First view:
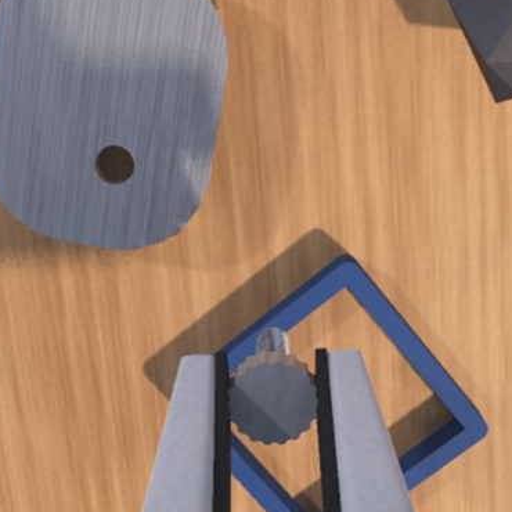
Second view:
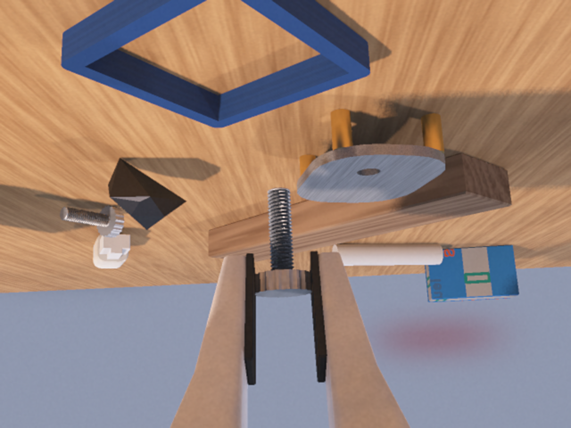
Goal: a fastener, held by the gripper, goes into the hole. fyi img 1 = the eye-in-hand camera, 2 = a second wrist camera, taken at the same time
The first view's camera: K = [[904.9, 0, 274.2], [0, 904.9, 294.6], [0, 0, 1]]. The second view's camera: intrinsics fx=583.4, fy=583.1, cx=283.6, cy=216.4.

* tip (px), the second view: [278, 190]
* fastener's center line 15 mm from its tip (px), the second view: [281, 259]
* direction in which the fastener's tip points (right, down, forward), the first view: [-0.01, -0.32, 0.95]
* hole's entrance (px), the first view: [114, 165]
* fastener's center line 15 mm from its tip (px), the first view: [272, 382]
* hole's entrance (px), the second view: [368, 172]
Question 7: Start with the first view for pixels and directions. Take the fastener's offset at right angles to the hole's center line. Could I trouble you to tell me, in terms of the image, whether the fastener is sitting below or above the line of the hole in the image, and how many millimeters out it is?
Below, 25.2 mm
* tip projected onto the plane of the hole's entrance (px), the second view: [276, 140]
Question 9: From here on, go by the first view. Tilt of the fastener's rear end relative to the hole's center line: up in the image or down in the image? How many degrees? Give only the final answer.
2 degrees down
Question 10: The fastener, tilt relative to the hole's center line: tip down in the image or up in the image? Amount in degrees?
2 degrees up
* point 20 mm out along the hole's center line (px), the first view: [91, 186]
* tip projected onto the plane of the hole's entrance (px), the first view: [271, 318]
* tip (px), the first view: [272, 341]
